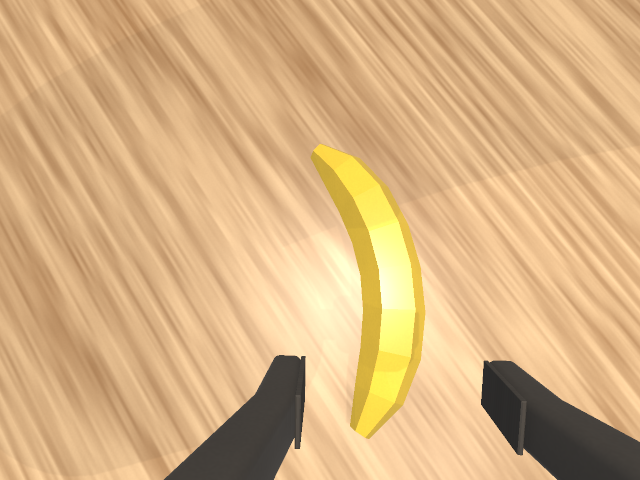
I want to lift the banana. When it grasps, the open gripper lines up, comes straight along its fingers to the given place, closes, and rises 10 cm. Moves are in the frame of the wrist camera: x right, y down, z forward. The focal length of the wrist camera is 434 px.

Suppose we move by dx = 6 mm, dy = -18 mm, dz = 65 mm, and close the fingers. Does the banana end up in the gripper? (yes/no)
yes
